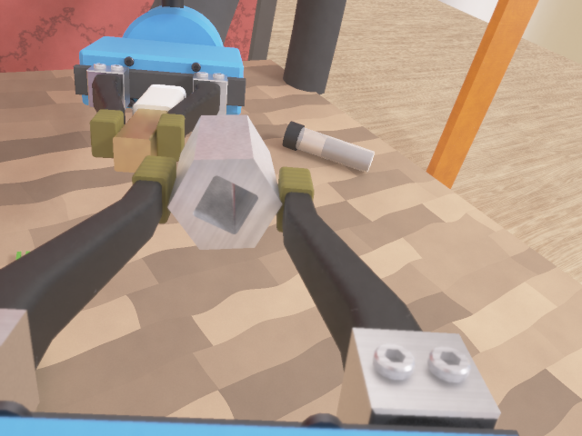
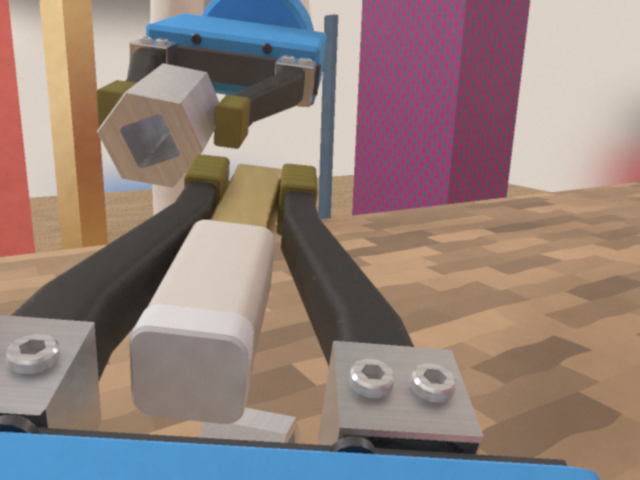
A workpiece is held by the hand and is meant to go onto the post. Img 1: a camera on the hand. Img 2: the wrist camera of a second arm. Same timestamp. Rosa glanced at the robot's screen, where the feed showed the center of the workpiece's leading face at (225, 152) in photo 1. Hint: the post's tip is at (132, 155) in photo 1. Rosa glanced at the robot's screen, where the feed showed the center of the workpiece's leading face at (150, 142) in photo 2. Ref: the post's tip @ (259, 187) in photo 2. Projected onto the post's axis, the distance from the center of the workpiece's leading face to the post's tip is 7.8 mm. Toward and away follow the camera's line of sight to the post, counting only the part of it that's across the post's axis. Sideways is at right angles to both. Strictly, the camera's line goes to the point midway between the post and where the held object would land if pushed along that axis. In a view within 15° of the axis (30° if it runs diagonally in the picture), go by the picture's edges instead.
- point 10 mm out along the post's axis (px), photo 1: (125, 165)
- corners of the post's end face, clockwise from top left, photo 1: (112, 136), (150, 139), (150, 173), (114, 171)
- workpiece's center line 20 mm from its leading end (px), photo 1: (225, 173)
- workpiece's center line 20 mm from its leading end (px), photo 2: (166, 122)
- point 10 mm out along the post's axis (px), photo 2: (263, 175)
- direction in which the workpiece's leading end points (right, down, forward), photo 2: [0.02, 0.45, -0.89]
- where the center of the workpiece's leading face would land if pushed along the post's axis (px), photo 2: (141, 150)
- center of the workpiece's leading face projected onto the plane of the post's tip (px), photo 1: (226, 145)
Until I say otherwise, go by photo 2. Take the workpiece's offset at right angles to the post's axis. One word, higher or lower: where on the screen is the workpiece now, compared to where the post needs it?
higher
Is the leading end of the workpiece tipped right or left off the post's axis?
right
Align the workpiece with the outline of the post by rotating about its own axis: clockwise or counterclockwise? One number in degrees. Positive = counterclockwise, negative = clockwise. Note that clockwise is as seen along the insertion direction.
25
